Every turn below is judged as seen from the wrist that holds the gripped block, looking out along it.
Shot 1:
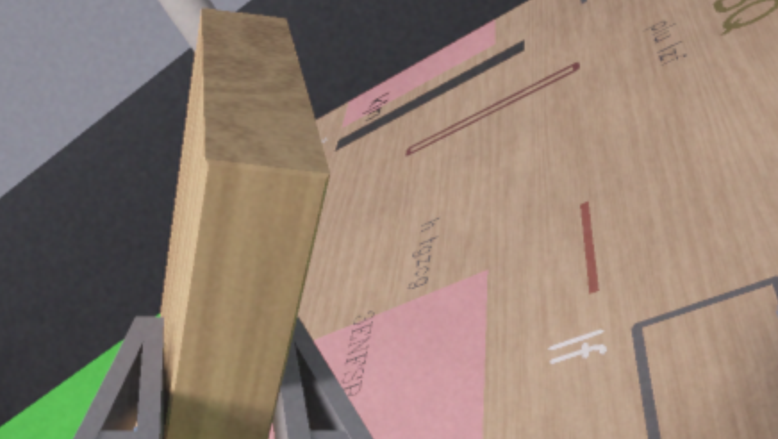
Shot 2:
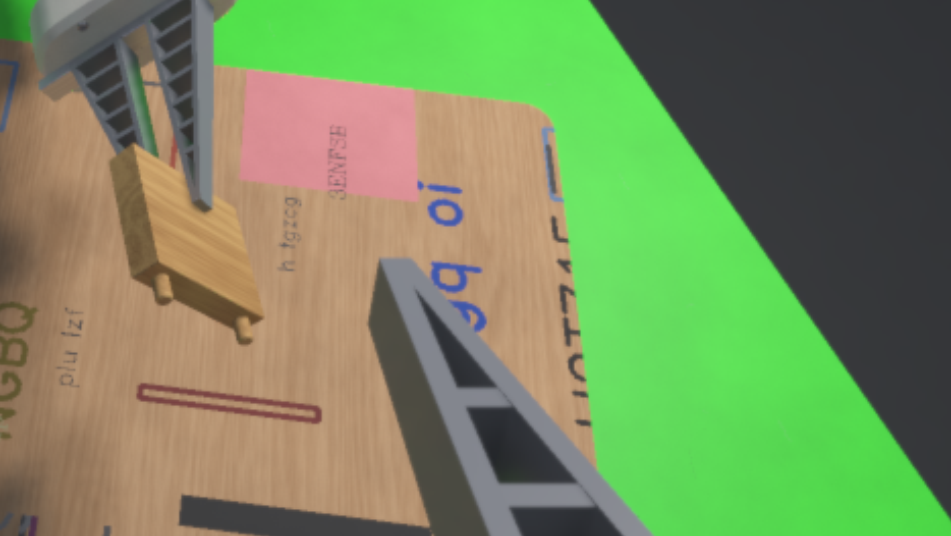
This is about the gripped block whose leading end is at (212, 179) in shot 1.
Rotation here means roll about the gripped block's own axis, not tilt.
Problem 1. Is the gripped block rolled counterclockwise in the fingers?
no
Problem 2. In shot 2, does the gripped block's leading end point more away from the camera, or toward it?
toward
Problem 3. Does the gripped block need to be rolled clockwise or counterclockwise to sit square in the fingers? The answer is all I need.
counterclockwise
